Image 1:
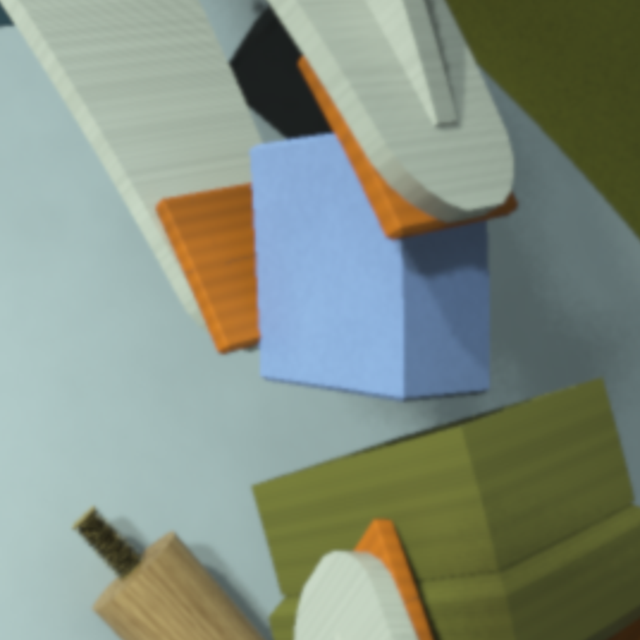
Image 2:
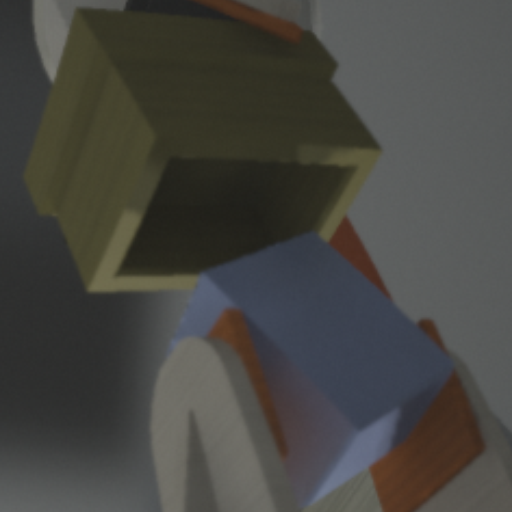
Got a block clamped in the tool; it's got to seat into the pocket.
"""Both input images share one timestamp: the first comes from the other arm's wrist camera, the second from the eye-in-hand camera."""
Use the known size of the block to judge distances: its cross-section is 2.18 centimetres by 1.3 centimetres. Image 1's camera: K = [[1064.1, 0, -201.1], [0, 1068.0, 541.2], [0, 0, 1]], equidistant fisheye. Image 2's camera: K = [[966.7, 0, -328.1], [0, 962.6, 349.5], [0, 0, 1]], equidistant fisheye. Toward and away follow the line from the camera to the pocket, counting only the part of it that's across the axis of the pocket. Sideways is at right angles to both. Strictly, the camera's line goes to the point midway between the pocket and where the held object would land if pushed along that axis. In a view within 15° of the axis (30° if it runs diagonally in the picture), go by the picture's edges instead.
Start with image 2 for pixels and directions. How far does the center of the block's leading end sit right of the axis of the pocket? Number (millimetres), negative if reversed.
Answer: -3.8
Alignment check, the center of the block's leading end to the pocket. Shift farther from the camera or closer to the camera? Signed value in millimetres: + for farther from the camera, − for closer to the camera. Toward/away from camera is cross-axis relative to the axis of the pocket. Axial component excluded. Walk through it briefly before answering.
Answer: Image 2: leading end at (240, 290), pocket at (238, 220)
Image 1: leading end at (371, 386), pocket at (422, 433)
Let g be the gap along the axis, d the offset away from image 2's camera, and s the offset to the right in image 2
s ≈ -3.8 mm
In image 2 it looks 7.2 mm out along the axis: 0.82 g + 0.58 d + 0.01 s = 7.2
In image 1 it looks 6.0 mm out along the axis: 1.0 g - 0.02 d = 6.0
Solving: g = 6.1 mm, d = 3.9 mm
Answer: -3.9
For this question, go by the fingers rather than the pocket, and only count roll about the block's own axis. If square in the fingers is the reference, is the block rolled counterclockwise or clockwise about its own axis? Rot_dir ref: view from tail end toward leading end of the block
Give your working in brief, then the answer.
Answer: Across its leading end, its midline runs from (224, 326) to (257, 251)
Square in the fingers, that would run from (222, 326) to (258, 250)
So it's rolled about 2° counterclockwise
Answer: Counterclockwise
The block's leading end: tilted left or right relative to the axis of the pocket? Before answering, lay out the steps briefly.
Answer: Leading end at (240, 290)
20 mm back along its center line: (354, 404)
If it were straight, that would be at (305, 431)
The difference has a component of 56.3 px right
At about 8.75 px/mm, that's 56.3 / 8.75 = 6.4 mm
Its tail end leans asin(6.4 / 20) = 19° that way, so its leading end points left
Answer: Left
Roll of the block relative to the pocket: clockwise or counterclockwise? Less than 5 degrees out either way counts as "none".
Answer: none
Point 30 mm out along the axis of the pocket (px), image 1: (329, 165)
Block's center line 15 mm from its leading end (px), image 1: (368, 239)
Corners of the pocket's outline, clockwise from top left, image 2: (171, 160), (353, 169), (291, 270), (119, 273)
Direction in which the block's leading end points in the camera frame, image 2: [-0.37, -0.65, 0.66]
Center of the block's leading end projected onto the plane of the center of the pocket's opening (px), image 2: (221, 252)
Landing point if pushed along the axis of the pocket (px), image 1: (389, 444)
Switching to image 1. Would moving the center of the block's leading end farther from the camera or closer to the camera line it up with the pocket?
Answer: Farther
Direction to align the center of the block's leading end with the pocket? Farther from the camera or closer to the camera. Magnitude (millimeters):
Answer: Farther, 3.8 mm
